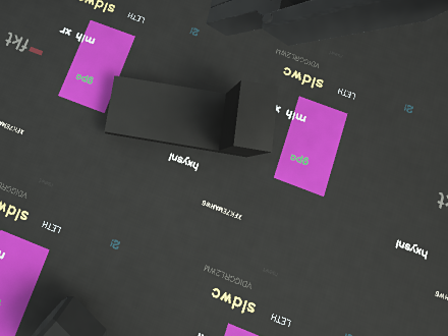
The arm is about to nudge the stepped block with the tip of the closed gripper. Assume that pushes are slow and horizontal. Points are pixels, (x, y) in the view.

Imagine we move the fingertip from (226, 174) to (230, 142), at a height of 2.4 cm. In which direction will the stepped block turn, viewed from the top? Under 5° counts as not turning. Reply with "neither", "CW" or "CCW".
CCW
